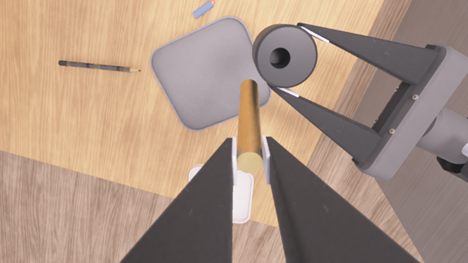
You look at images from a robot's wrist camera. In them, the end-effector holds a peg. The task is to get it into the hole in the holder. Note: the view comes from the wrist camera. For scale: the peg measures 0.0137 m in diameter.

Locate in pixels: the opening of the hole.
(280, 58)

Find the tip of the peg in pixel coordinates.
(249, 87)

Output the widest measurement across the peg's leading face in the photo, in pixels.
18 px

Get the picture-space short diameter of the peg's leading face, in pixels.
17 px

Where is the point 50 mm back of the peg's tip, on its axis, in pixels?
(249, 121)

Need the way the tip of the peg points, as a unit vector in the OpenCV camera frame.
[0.04, -0.54, 0.84]

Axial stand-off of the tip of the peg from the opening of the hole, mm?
Unclear from nearly end-on: about 0 to 8 mm. A look from the side would help.

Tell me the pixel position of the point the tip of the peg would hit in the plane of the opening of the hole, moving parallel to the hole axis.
(249, 87)

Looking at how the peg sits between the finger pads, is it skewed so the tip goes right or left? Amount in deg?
right, 2 degrees

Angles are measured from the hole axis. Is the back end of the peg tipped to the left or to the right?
left

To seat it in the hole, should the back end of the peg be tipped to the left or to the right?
right

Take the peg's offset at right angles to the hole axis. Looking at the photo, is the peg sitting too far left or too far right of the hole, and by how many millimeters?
Too far left, 22.4 mm

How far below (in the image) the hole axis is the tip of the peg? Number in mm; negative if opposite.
21.4

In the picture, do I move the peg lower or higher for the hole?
Move it higher in the picture.

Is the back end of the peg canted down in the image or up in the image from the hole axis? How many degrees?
down, 13 degrees

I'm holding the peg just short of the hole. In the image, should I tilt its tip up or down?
Down

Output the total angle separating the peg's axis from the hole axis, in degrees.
13 degrees
